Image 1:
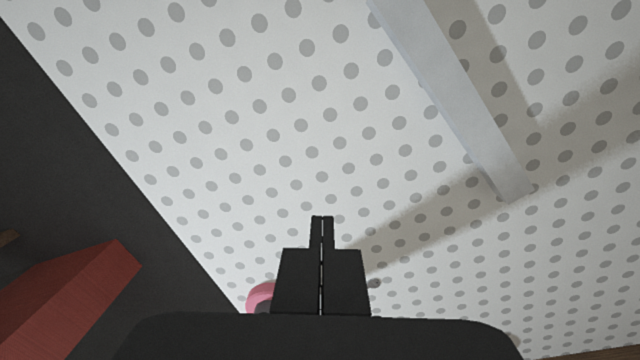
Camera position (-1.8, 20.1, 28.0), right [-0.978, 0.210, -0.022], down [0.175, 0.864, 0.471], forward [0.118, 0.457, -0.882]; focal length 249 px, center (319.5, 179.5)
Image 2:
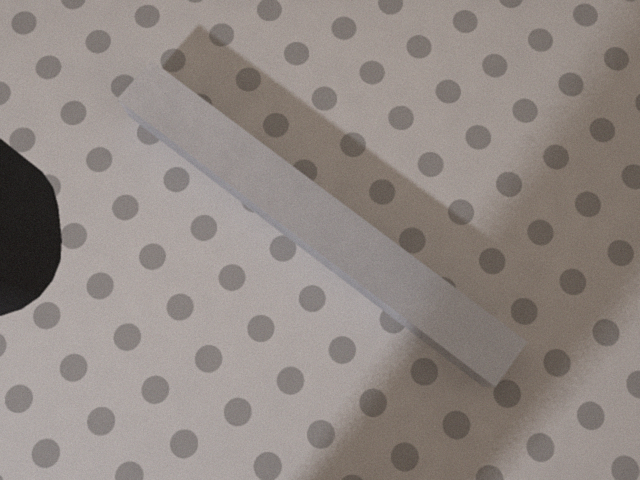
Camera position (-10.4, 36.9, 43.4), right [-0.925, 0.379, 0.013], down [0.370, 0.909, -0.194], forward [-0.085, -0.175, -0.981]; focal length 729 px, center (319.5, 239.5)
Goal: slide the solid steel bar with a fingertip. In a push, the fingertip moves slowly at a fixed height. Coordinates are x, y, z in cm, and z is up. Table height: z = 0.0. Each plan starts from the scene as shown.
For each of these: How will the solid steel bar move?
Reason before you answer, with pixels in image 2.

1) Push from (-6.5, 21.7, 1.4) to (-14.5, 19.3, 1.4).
Center of mass: (316, 222)
Path: (154, 169) to (265, 88)
Looking along the push, its line passes 8.5 cm left of the center of mass.
Pushing on the left turns it clockwise.
Answer: It slides, and turns clockwise by about 30° (seen from above).

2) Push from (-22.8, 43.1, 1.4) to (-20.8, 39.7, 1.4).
Center of mass: (316, 222)
Path: (555, 403) to (498, 360)
The line of the push goes through the center of mass.
That leaves almost no lever to turn it.
Answer: It slides along with almost no turn.

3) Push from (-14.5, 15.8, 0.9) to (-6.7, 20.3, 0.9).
Center of mass: (316, 222)
Path: (244, 42) to (151, 150)
Looking along the push, its line passes 10.7 cm right of the center of mass.
Pushing on the right turns it counterclockwise.
Answer: It slides, and turns counterclockwise by about 20° (seen from above).

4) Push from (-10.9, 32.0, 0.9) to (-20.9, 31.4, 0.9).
Center of mass: (316, 222)
Path: (287, 302) to (438, 230)
Looking along the push, its line passes 3.5 cm right of the center of mass.
Pushing on the right turns it counterclockwise.
Answer: It slides, and turns counterclockwise by about 25° (seen from above).

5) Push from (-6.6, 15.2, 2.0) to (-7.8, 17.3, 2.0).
Center of mass: (316, 222)
Path: (116, 69) to (147, 93)
The line of the push goes through the center of mass.
That leaves almost no lever to turn it.
Answer: It slides along with almost no turn.
